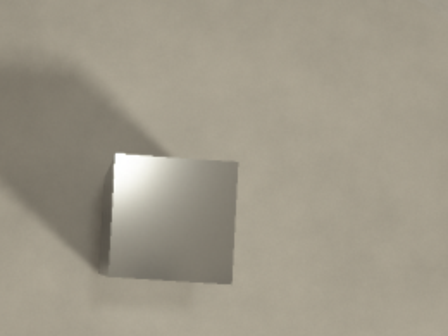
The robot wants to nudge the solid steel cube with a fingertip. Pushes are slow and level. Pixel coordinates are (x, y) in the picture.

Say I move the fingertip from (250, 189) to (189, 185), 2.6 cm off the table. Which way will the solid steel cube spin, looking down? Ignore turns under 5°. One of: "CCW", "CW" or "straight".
CCW
